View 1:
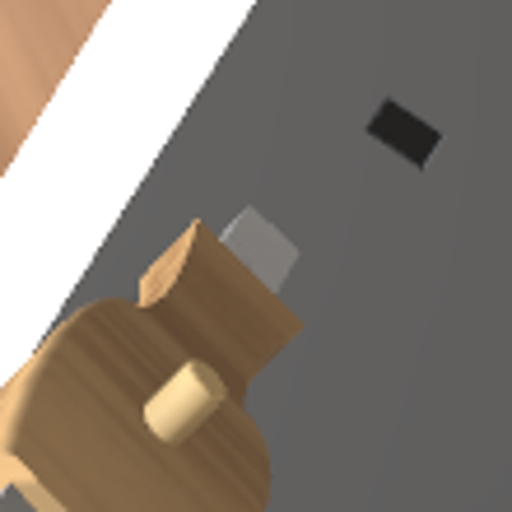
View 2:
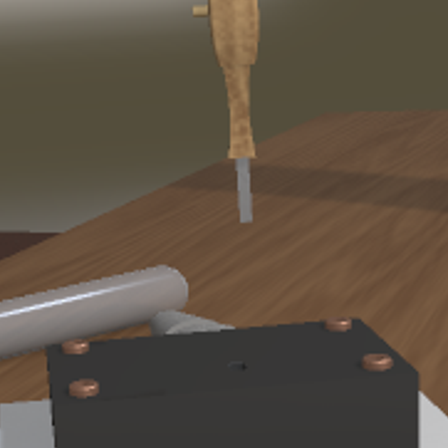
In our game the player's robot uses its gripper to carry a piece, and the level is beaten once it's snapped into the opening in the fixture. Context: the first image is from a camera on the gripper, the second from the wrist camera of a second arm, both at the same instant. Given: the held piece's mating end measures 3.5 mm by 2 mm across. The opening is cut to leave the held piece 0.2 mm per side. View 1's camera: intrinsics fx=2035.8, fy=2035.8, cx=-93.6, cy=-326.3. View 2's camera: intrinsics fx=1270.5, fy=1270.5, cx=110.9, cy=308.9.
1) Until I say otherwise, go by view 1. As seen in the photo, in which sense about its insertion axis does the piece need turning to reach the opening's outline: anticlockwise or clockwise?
anticlockwise

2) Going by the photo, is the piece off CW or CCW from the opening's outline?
It's off 9.8° CW.

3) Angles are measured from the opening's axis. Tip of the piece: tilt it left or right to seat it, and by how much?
Right by 2.1°

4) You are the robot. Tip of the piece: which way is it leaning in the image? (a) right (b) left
b

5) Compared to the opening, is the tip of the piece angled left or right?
Left.

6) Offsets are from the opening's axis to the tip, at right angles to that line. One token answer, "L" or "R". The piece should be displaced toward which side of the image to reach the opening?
R

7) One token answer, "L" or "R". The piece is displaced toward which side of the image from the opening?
L

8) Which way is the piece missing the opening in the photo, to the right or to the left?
It's missing it to the left.
